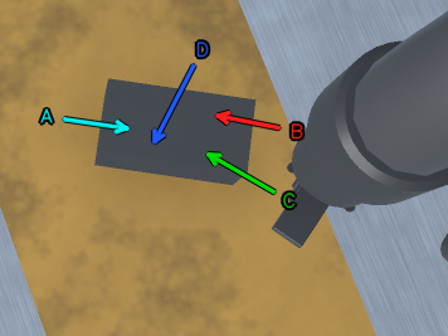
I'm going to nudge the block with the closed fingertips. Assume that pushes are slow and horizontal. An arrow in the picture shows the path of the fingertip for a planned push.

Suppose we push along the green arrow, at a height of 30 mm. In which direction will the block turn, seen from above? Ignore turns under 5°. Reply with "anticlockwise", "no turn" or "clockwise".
no turn
